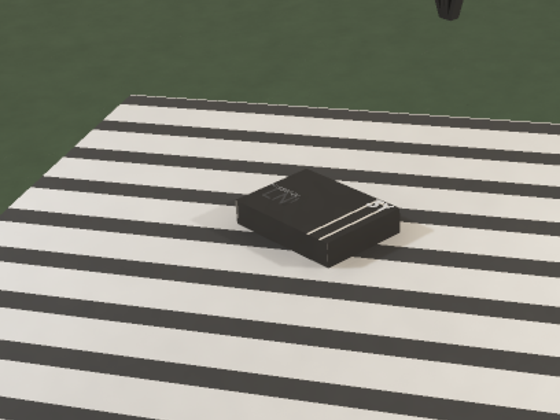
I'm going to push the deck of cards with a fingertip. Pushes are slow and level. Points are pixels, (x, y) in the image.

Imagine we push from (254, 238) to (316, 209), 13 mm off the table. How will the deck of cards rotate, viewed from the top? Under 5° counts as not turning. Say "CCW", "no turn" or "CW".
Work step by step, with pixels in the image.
In the image, it goes mostly right.
The center of mass is at (316, 216). Projected to the push's height, it's at (316, 209).
The push's line passes through the center of mass.
Pushing right, through the center of mass, slides it with almost no turn.
Answer: no turn
